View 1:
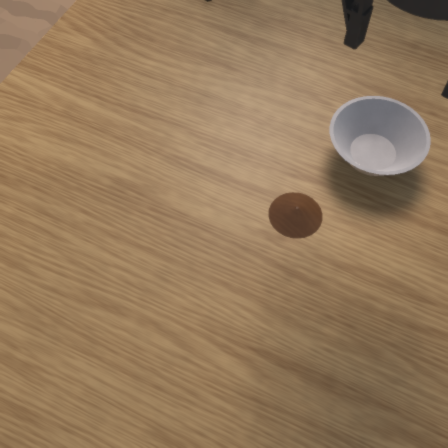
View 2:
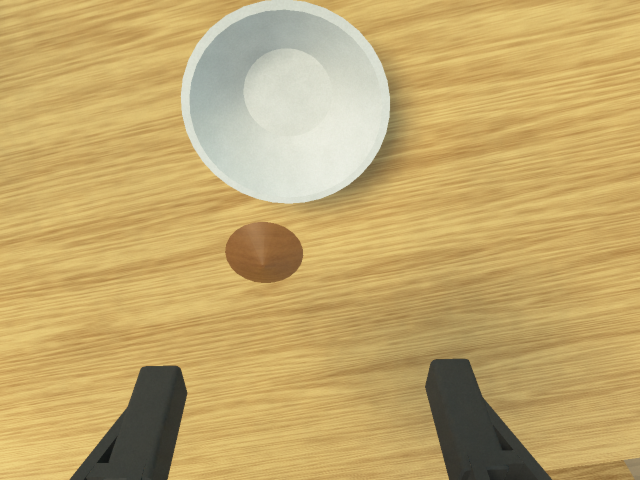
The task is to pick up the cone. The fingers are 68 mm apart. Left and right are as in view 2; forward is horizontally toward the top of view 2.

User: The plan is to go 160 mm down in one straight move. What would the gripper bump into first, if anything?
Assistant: The bowl
